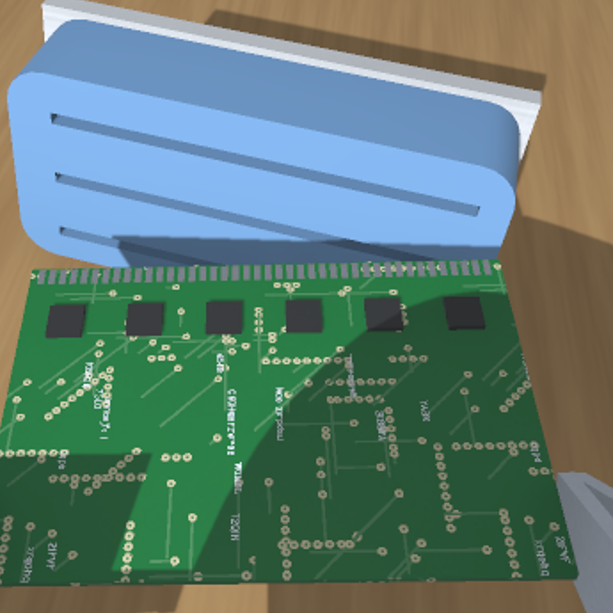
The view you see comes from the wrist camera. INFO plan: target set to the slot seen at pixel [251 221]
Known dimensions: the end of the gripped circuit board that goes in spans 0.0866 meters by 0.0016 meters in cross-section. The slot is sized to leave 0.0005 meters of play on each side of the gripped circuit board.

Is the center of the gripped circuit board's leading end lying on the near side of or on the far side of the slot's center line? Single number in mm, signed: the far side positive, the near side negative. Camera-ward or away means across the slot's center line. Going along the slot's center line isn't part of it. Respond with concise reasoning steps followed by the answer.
Leading end at (264, 266), slot at (251, 221)
Gap along the axis ≈ 21.4 mm
Pushed straight in, it lands at (288, 198)
Its miss has a component of 35.1 px to the near side
Scale that way ≈ 3.74 px/mm
Offset = 35.1 / 3.74 = 9.4 mm
Answer: -9.4

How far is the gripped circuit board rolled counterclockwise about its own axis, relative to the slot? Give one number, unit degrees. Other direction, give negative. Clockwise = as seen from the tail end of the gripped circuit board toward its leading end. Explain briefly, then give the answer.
Across its leading end, its midline runs from (44, 271) to (486, 261)
Matched to the slot, that would run from (41, 256) to (482, 277)
So it's rolled about 6° counterclockwise
Answer: 6

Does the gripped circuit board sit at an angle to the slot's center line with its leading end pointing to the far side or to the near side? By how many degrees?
near side, 1°

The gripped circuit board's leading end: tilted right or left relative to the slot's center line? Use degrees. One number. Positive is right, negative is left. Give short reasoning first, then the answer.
Leading end at (264, 266)
50 mm back along its center line: (269, 509)
If it were straight, that would be at (185, 484)
The difference has a component of 88.5 px right
At about 6.7 px/mm, that's 88.5 / 6.7 = 13.2 mm
Its tail end leans asin(13.2 / 50) = 15° that way, so its leading end points left
Answer: -15

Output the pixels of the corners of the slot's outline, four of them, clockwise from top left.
(60, 173), (455, 263), (452, 272), (60, 183)
